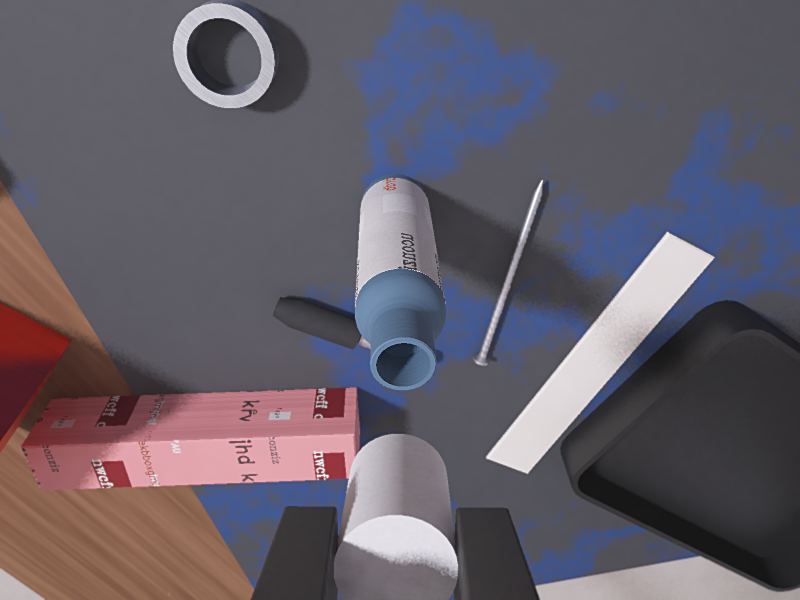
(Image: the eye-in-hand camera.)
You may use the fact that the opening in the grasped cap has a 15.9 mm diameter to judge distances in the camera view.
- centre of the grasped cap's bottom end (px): (398, 477)
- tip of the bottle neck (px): (403, 365)
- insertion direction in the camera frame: [-0.03, -0.53, 0.85]
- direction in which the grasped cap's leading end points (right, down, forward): [0.01, -0.23, 0.97]
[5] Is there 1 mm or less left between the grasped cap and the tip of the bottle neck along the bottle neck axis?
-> no
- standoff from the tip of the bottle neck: 28.8 mm
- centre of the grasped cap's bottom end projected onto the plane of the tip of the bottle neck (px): (395, 382)
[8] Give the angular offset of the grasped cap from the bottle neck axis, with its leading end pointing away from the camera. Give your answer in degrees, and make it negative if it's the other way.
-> 18.5
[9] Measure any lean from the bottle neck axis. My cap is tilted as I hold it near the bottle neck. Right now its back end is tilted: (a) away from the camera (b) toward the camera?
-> b
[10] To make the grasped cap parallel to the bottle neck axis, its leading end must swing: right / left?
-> left
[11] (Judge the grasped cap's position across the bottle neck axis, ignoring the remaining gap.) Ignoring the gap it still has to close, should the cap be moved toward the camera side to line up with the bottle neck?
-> Yes
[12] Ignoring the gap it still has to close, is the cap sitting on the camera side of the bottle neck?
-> No
